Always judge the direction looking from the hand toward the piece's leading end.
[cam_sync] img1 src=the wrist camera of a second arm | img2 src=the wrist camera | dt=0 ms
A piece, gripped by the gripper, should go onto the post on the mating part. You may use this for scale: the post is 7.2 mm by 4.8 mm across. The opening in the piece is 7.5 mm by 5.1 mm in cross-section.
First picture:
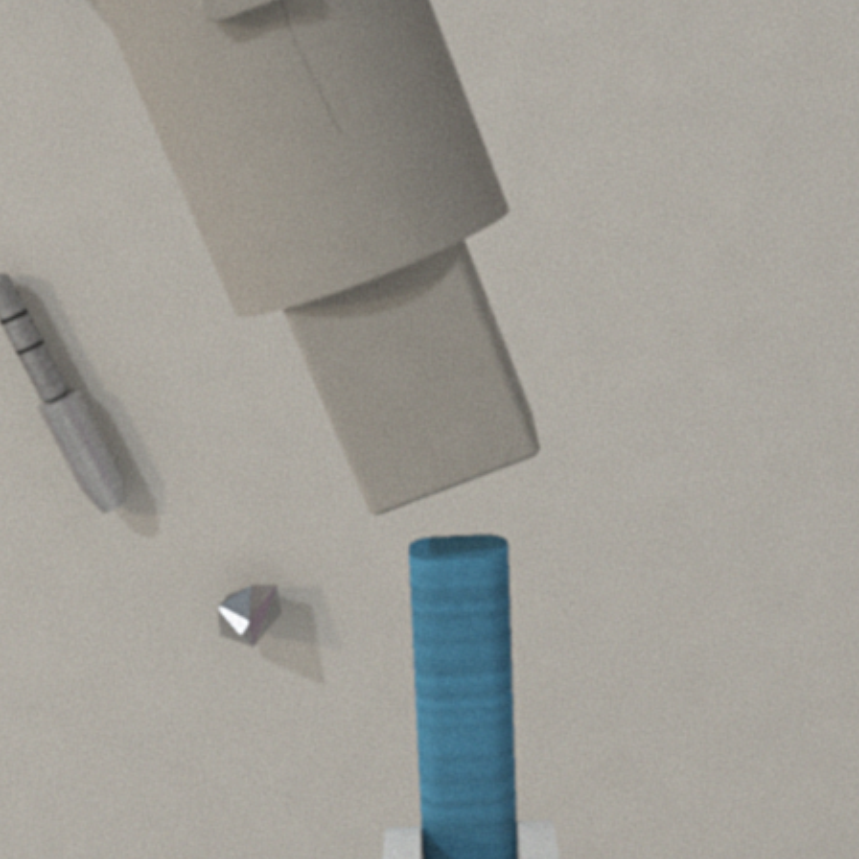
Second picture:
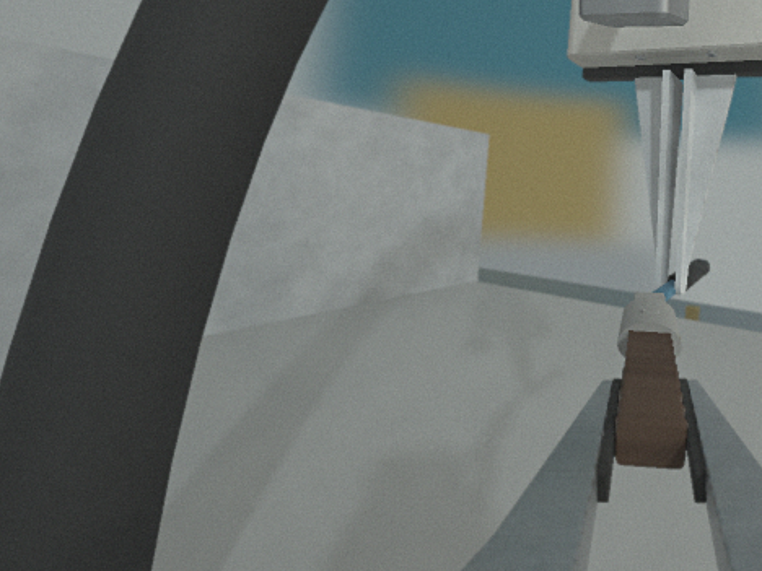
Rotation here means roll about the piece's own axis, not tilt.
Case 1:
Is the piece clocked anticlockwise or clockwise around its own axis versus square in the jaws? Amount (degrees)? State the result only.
Clockwise, 4 deg
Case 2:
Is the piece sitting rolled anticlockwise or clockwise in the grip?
Clockwise
